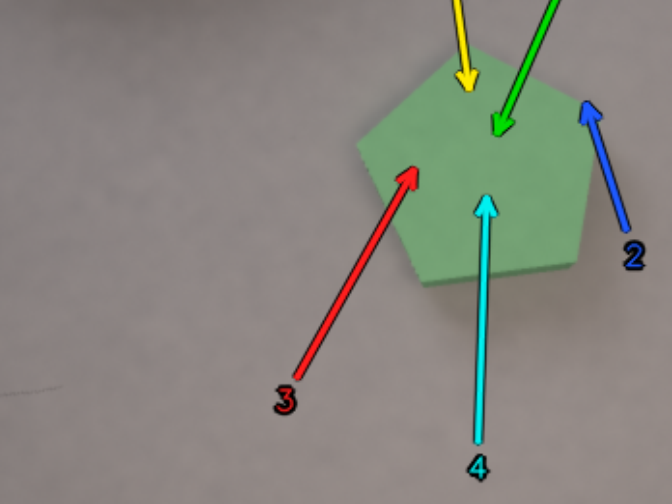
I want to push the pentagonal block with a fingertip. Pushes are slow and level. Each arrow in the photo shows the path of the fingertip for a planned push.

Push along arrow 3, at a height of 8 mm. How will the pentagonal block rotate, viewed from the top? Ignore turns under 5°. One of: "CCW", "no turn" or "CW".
CW
